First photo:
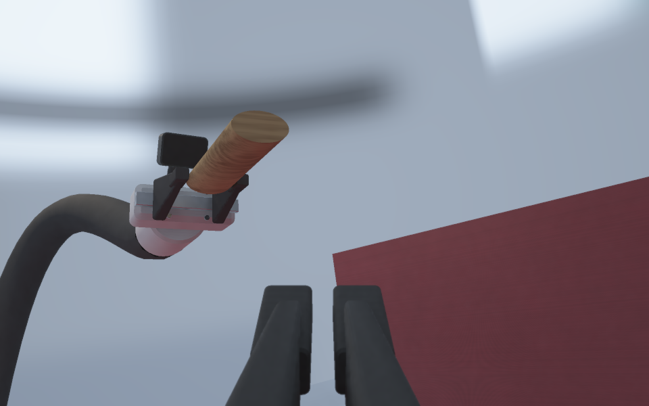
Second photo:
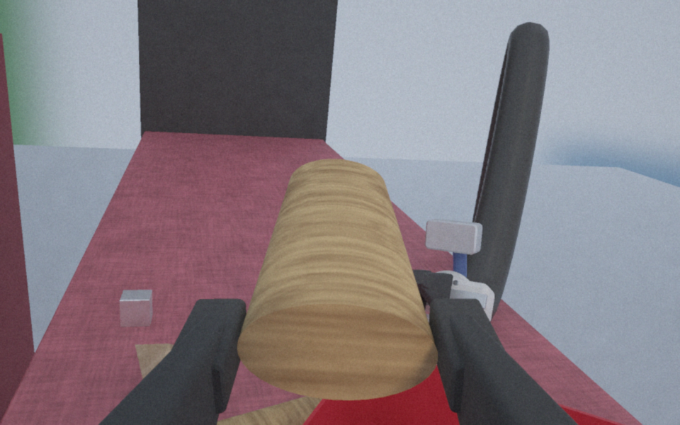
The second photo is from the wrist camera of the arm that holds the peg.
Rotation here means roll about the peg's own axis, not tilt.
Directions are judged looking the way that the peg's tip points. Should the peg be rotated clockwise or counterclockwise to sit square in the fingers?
counterclockwise

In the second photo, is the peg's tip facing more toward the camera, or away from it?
away

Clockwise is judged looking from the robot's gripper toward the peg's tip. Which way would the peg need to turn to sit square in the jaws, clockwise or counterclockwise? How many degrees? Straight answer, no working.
counterclockwise, 5 degrees
